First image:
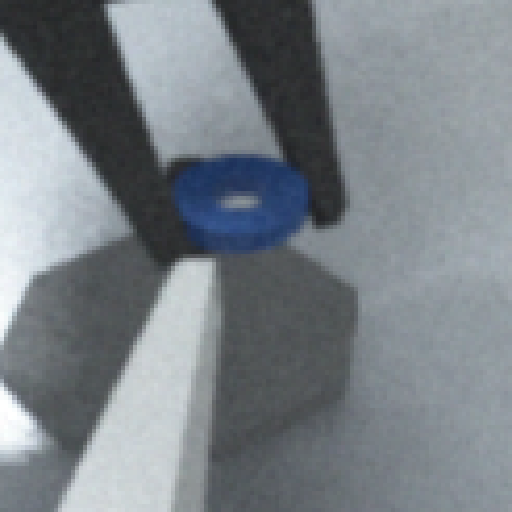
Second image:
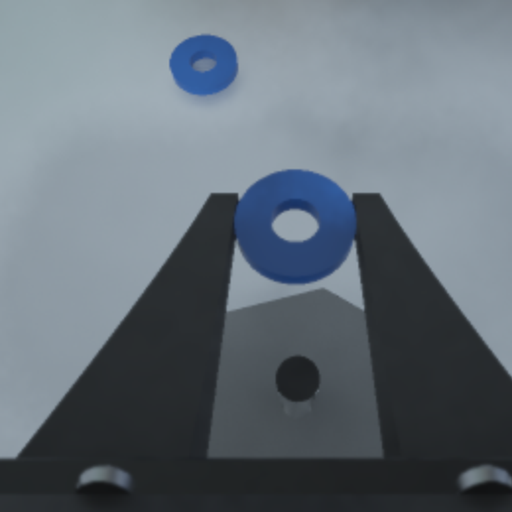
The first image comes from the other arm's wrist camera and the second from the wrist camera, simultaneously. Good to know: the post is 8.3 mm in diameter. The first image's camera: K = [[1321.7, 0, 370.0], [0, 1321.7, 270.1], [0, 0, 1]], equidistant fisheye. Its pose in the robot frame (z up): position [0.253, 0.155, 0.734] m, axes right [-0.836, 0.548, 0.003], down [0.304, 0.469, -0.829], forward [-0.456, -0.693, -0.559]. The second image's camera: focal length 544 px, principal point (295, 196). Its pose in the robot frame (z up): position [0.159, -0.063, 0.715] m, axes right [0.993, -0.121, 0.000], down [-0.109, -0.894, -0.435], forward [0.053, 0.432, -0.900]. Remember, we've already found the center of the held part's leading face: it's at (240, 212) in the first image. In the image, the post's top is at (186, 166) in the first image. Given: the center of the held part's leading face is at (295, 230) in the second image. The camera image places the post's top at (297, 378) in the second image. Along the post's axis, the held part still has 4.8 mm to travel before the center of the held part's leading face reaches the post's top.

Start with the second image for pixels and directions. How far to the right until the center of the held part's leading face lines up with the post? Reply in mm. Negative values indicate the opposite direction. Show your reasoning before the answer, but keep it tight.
Leading end at (295, 230), post at (297, 378)
Gap along the axis ≈ 4.8 mm
Pushed straight on, it lands at (295, 238)
Its miss has a component of 2.4 px to the left
Scale that way ≈ 5.04 px/mm
Offset = 2.4 / 5.04 = 0.5 mm
Answer: 0.5

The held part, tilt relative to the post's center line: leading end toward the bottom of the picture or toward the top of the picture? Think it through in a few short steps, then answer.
Leading end at (295, 230)
10 mm back along its center line: (295, 204)
If it were straight, that would be at (295, 209)
The difference has a component of 4.8 px toward the top of the picture
At about 4.9 px/mm, that's 4.8 / 4.9 = 1.0 mm
Its rear end leans asin(1.0 / 10) = 6° that way, so its leading end points toward the bottom of the picture
Answer: down

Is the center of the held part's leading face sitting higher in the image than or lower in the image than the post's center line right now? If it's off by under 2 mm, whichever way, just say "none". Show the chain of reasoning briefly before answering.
Leading end at (295, 230), post at (297, 378)
Gap along the axis ≈ 4.8 mm
Pushed straight on, it lands at (295, 238)
Its miss has a component of 139.2 px toward the top of the picture
Scale that way ≈ 4.97 px/mm
Offset = 139.2 / 4.97 = 28.0 mm
Answer: higher
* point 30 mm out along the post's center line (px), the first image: (176, 23)
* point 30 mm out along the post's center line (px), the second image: (298, 349)
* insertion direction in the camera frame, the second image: [0.00, 0.44, 0.90]
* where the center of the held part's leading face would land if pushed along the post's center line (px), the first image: (241, 235)

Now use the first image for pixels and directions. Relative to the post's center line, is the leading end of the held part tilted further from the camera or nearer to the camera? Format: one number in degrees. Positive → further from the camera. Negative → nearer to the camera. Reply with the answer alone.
6
